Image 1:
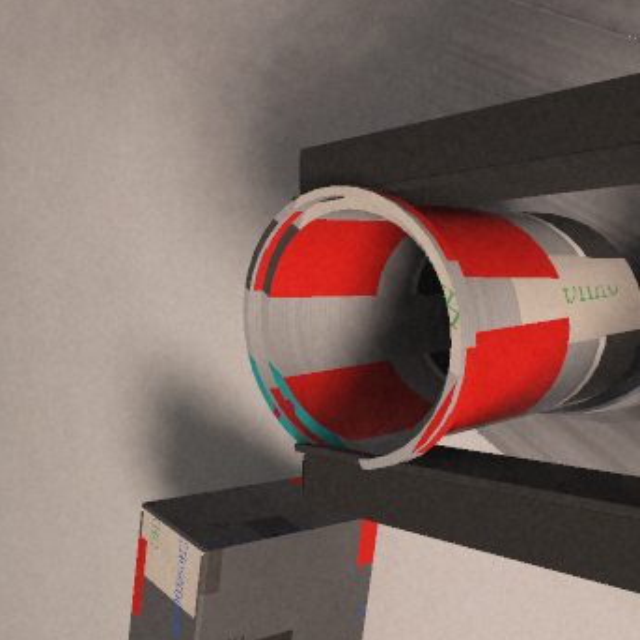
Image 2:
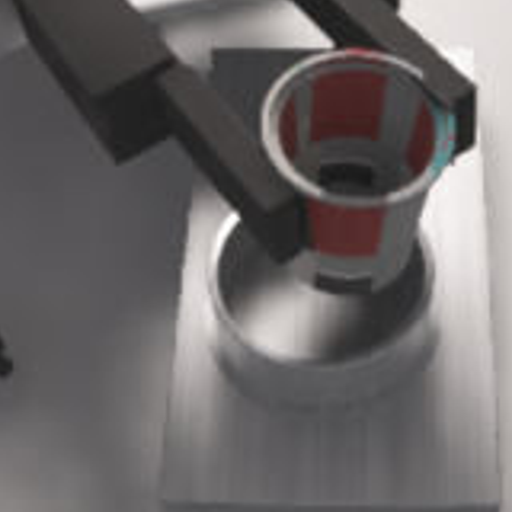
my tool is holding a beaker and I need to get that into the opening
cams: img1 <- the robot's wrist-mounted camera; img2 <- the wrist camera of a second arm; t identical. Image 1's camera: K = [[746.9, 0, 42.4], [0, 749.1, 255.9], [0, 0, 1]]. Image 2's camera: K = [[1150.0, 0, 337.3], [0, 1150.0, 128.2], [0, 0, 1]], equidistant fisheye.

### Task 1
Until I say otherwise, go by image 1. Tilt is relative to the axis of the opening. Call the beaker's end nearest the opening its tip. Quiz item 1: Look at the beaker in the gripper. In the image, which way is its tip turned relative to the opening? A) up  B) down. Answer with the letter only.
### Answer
A

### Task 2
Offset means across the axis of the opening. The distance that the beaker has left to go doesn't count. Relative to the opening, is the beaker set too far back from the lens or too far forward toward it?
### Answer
Too far forward toward the lens, 2.4 mm.

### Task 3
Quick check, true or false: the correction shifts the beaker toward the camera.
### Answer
False

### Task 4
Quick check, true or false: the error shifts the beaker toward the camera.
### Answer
True

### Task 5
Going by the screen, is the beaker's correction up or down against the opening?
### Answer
The correction is up on the screen.

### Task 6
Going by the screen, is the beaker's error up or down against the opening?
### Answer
The error is down on the screen.

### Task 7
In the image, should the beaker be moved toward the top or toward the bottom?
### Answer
Top

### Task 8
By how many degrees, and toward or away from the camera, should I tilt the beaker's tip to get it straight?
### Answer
4 degrees, away from the camera.

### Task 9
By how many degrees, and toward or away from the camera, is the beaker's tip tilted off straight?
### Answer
4 degrees, toward the camera.

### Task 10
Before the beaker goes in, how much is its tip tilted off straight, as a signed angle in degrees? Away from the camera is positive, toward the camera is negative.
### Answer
-4°
